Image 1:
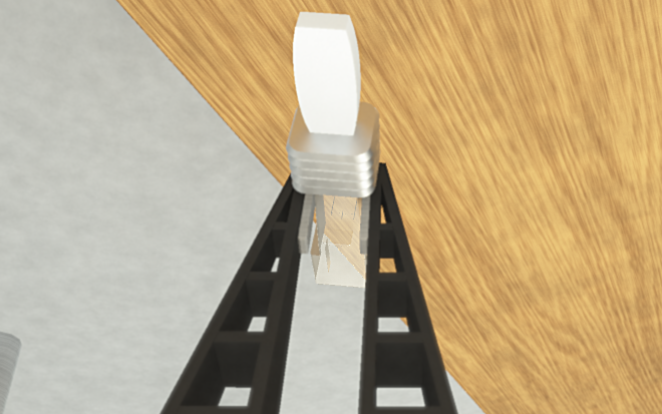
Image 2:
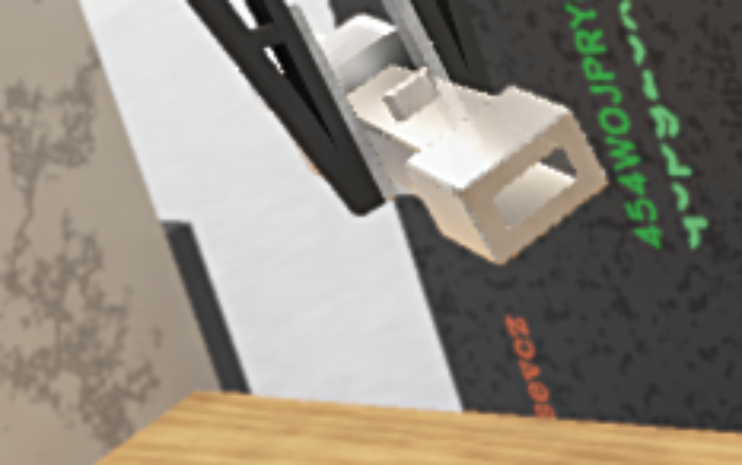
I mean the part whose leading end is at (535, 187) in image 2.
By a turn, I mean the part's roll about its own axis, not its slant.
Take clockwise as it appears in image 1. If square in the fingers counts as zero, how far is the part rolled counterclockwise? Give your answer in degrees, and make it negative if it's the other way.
-6

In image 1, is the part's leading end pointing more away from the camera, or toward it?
Away

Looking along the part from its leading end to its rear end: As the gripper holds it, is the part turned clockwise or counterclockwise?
Counterclockwise
